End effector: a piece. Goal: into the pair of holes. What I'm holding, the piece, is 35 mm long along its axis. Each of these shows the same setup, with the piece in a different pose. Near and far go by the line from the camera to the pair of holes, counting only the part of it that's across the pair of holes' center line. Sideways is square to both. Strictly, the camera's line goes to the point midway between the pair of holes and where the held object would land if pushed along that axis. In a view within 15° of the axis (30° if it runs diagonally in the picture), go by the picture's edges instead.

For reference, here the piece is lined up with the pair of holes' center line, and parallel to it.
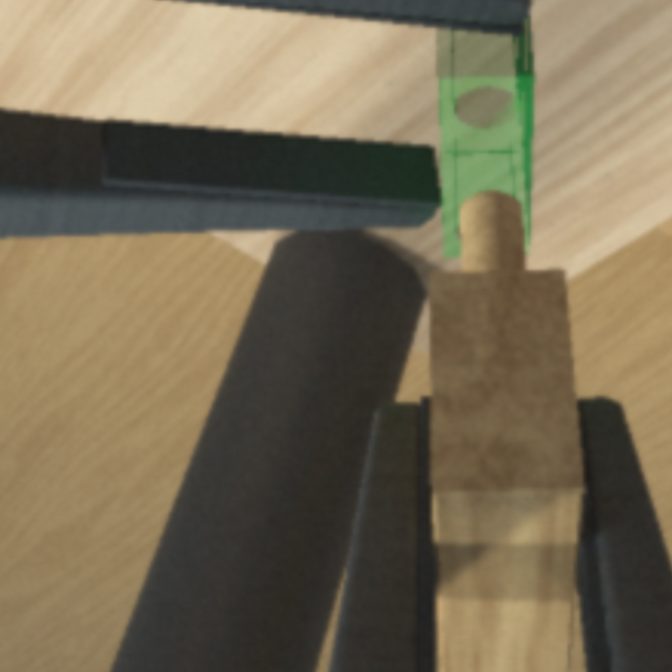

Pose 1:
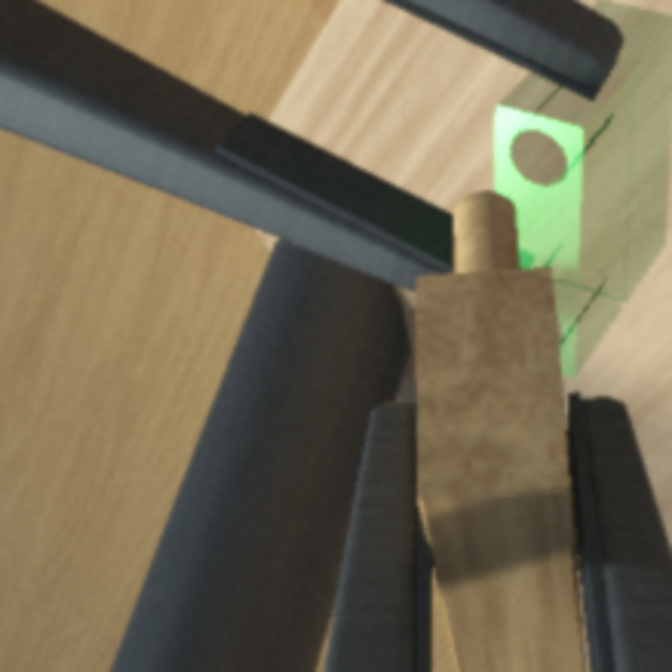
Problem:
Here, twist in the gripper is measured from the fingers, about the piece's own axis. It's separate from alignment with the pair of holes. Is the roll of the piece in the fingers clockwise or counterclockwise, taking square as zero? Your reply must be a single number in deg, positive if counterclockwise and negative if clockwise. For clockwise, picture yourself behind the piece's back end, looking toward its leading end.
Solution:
4
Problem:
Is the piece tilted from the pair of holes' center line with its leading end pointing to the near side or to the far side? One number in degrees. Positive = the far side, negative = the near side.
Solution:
-5
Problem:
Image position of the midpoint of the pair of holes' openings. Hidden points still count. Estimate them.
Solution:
(536, 245)

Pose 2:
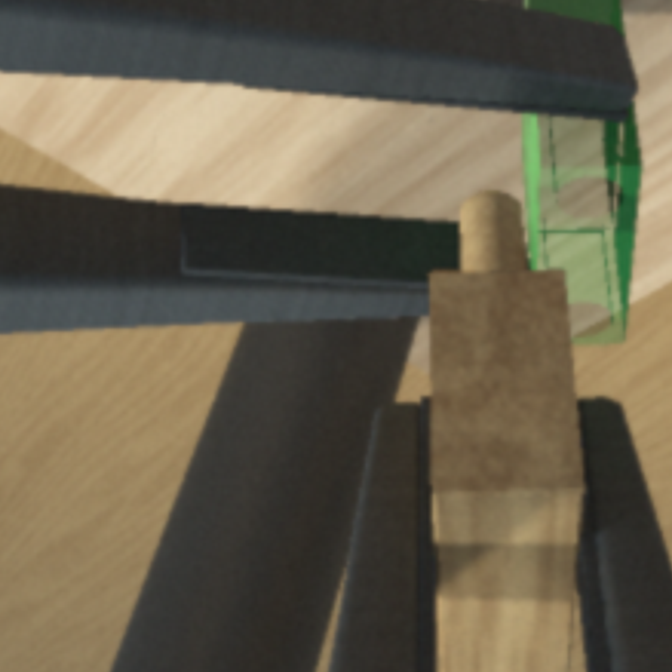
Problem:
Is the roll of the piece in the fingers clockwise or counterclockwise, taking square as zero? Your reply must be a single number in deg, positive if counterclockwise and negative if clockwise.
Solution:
0
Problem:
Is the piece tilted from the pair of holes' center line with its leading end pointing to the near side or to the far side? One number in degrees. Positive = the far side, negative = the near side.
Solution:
0
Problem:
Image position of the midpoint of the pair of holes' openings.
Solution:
(585, 261)

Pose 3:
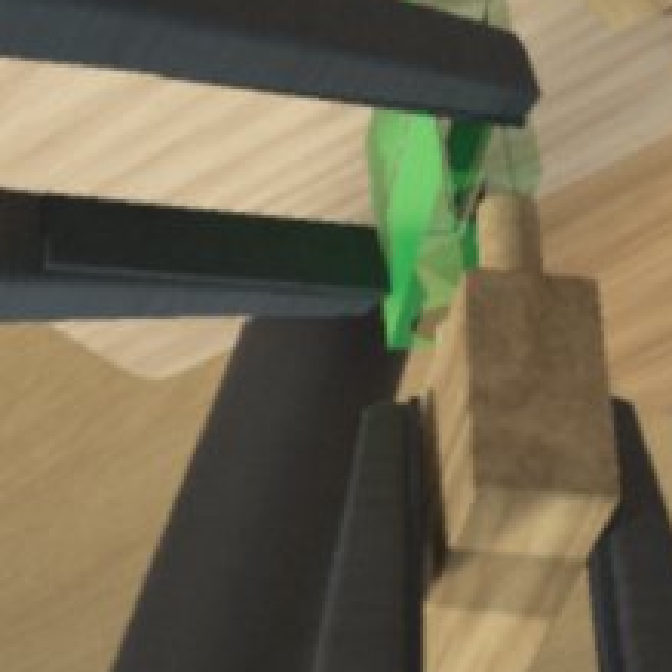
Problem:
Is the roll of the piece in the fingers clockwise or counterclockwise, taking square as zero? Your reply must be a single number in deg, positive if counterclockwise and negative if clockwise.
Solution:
-12
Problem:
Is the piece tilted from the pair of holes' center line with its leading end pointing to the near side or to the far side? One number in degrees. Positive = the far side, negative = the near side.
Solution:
2
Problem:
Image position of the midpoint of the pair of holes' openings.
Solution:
(461, 265)

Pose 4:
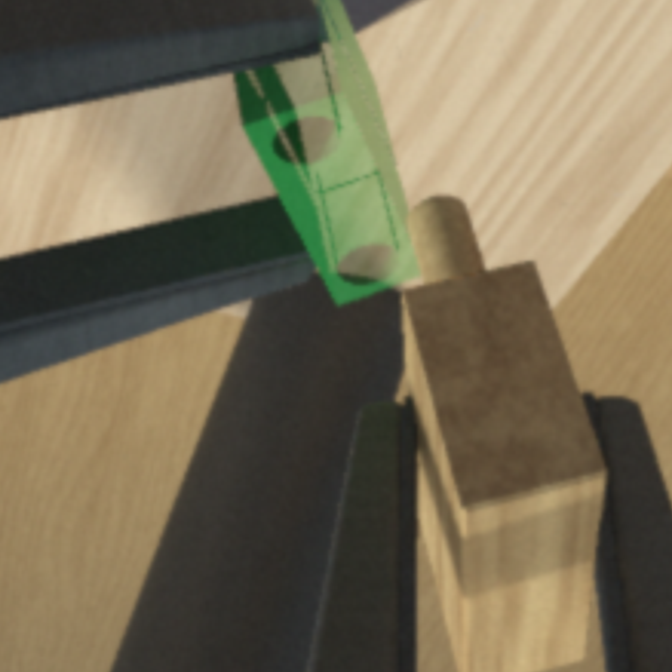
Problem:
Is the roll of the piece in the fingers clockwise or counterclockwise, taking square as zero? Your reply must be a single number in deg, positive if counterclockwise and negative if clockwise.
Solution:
0
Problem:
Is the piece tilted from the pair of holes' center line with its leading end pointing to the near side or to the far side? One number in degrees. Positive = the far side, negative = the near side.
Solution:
-2
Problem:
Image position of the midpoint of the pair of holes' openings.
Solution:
(339, 205)

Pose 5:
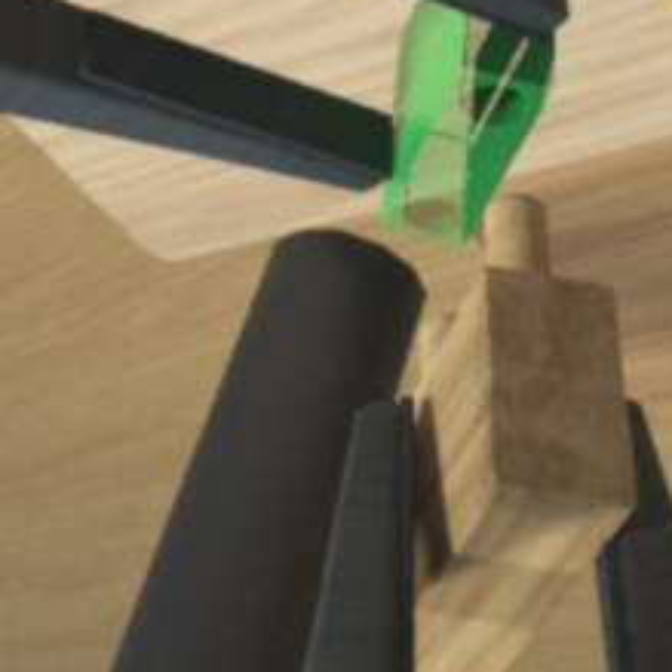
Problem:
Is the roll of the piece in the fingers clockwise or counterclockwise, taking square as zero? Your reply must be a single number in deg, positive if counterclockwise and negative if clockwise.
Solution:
-18
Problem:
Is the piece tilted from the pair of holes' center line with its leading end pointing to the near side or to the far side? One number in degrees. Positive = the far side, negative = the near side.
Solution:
2
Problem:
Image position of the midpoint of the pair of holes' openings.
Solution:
(462, 163)

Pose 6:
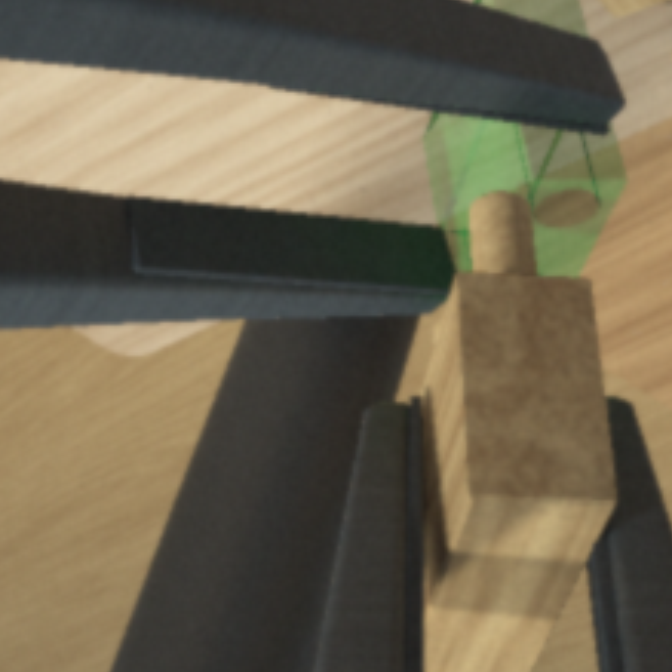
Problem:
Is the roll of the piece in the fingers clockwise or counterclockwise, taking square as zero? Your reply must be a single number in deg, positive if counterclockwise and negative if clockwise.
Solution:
-10
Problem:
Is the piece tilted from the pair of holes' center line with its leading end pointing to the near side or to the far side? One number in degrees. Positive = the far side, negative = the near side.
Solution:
2
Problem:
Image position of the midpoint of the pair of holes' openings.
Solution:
(538, 268)
